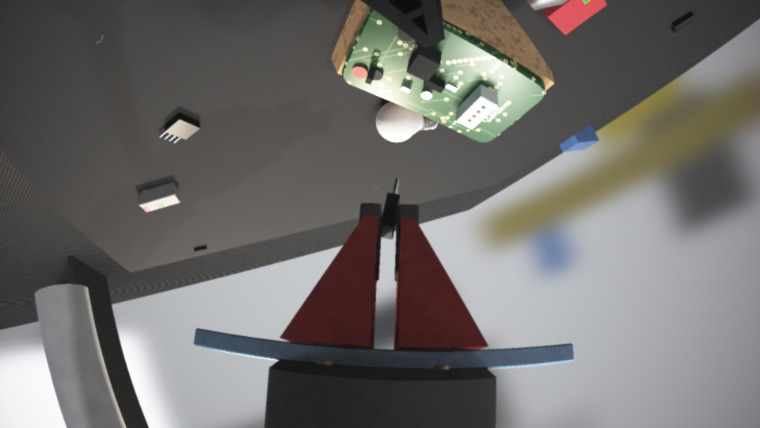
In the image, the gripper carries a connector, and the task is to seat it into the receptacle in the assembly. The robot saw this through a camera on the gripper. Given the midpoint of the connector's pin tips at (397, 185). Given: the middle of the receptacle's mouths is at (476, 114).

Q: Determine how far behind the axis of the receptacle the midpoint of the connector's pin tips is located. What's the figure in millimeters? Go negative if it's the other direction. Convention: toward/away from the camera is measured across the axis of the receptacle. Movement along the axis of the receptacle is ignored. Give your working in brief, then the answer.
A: Leading end at (397, 185), receptacle at (476, 114)
Gap along the axis ≈ 38.1 mm
Pushed straight in, it lands at (410, 113)
Its miss has a component of 6.7 px away from the viewer
Scale that way ≈ 1.56 px/mm
Offset = 6.7 / 1.56 = 4.3 mm
So: 4.3

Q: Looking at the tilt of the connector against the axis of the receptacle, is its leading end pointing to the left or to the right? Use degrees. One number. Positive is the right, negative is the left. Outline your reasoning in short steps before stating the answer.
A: Leading end at (397, 185)
10 mm back along its center line: (391, 209)
If it were straight, that would be at (392, 208)
The difference has a component of 1.1 px to the left
At about 2.68 px/mm, that's 1.1 / 2.68 = 0.4 mm
Its back end leans asin(0.4 / 10) = 2° that way, so its leading end points to the right
So: 2

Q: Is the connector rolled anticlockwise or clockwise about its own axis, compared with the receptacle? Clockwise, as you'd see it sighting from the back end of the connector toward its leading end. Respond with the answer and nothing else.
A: Anticlockwise
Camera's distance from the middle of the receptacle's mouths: 15.0 cm
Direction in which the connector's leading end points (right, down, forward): [0.21, -0.91, 0.36]
